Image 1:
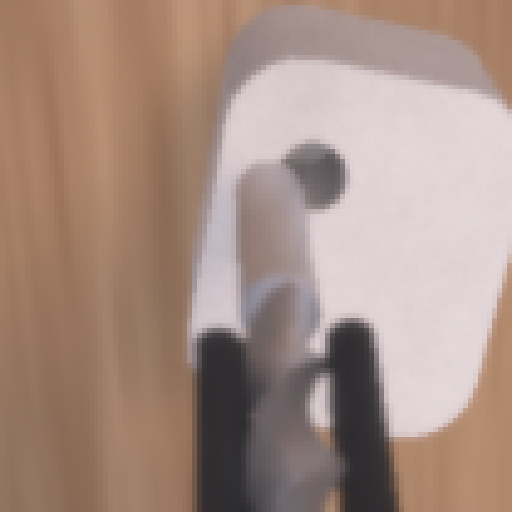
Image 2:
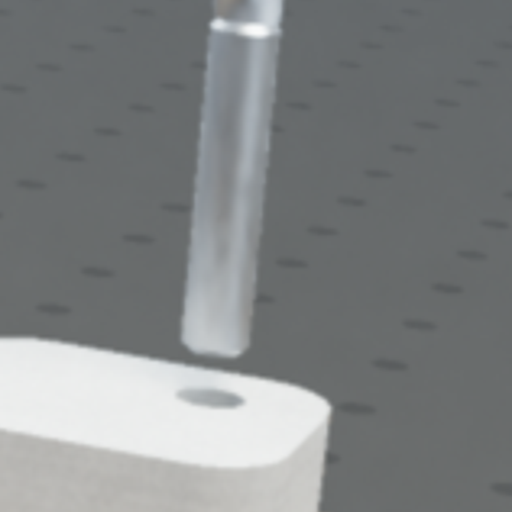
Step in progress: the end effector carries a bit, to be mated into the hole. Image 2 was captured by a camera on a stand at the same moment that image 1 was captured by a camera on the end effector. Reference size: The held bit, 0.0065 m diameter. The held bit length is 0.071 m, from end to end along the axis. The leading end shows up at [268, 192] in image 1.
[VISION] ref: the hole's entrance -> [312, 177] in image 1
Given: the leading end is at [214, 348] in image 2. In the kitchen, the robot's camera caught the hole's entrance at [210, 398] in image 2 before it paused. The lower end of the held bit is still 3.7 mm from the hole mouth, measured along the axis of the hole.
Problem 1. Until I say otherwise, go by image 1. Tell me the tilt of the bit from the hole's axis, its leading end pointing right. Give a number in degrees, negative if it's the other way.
0

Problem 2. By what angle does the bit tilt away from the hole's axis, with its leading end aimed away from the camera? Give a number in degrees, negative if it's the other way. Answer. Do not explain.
-1

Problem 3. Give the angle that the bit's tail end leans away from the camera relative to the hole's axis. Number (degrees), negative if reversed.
1
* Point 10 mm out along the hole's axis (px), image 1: [317, 208]
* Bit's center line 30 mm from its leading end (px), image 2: [244, 42]
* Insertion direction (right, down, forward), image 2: [-0.11, 0.94, 0.32]
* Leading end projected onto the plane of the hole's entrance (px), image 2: [210, 385]
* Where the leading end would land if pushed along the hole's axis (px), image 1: [267, 181]
